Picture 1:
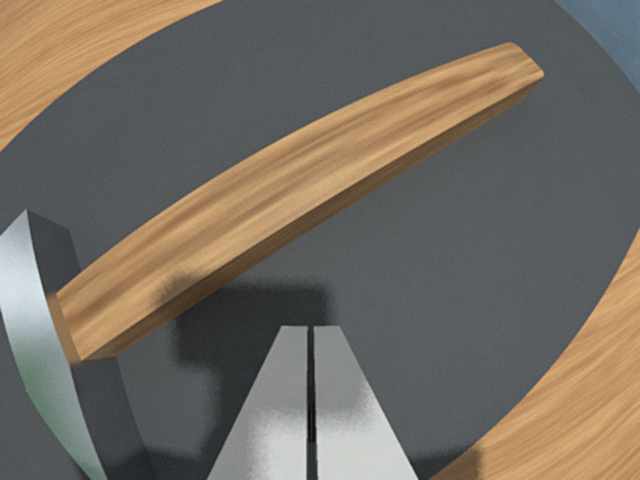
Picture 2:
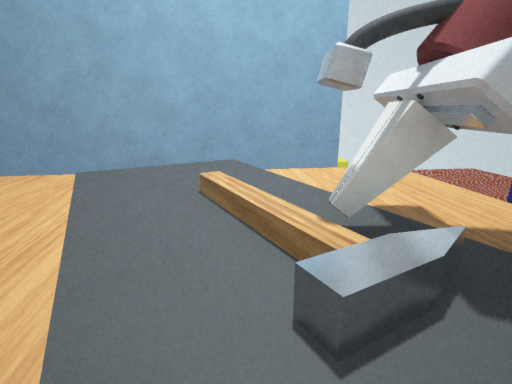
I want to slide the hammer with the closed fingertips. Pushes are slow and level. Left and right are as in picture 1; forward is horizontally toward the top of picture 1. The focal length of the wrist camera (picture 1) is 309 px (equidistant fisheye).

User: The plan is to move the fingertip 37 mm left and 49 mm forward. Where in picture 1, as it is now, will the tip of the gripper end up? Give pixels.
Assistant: [200, 189]

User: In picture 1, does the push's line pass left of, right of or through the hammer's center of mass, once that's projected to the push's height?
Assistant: Right of it

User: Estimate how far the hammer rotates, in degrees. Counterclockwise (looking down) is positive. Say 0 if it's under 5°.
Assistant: 24

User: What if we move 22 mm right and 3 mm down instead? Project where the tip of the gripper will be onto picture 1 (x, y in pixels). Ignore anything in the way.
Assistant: [385, 343]

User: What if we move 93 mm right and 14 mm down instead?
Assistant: [539, 324]

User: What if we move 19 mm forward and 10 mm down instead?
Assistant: [310, 285]
